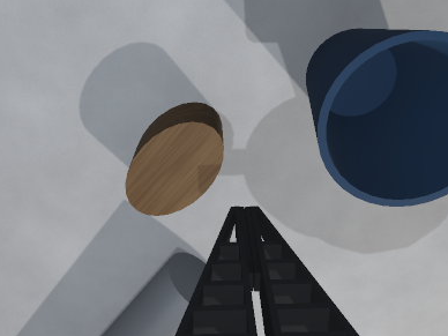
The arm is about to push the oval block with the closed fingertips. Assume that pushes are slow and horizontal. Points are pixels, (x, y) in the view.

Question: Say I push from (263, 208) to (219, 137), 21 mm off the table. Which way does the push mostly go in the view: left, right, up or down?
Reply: up

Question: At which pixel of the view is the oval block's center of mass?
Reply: (176, 157)

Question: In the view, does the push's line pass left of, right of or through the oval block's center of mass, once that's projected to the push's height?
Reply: Right of it

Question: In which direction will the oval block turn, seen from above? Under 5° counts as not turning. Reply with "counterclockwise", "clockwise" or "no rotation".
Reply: counterclockwise
